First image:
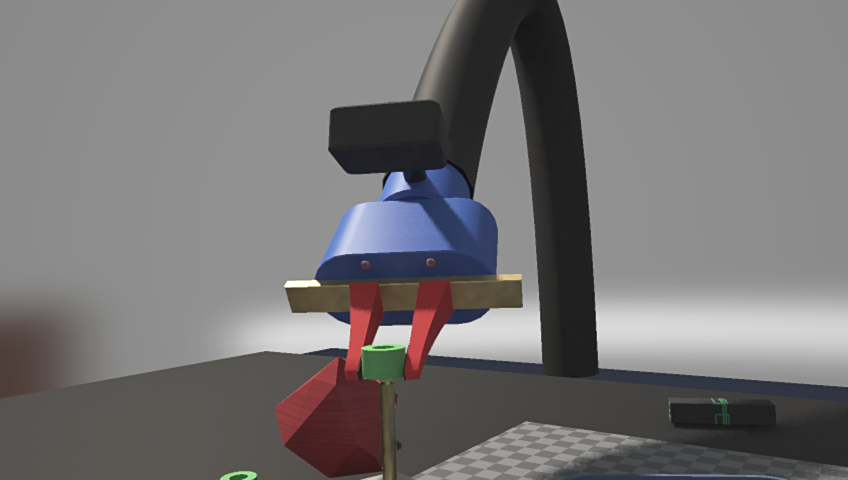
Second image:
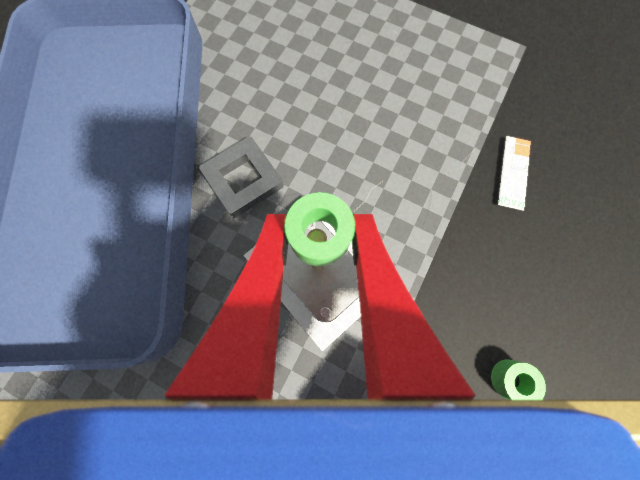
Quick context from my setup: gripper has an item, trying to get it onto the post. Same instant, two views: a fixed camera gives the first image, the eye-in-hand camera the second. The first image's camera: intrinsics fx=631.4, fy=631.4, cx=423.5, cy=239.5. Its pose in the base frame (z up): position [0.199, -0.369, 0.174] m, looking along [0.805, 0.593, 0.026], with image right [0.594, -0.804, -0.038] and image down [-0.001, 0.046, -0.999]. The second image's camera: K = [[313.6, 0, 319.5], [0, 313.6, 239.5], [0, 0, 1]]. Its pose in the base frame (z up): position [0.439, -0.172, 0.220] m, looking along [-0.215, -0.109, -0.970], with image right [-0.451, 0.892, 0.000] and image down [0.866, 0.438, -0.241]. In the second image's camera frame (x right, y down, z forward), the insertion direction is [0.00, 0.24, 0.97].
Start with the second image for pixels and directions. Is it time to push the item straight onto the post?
Yes. It's lined up and straight, so guide it straight on.
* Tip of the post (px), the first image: [386, 381]
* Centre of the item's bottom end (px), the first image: [384, 375]
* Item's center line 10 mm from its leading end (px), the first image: [383, 353]
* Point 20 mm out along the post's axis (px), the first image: [385, 336]
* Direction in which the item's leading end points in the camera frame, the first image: [0.04, 1.00, -0.03]
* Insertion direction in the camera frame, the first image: [0.04, 1.00, -0.03]
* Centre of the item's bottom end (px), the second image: [320, 236]
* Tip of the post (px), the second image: [316, 237]
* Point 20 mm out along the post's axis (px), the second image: [316, 219]
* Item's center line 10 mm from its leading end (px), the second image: [319, 227]
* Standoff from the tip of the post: 2.3 mm
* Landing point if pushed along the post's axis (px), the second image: [320, 238]
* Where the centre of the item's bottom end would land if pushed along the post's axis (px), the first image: [384, 380]
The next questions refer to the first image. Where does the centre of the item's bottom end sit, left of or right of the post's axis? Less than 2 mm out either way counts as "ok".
ok
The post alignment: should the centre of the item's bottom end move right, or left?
Right
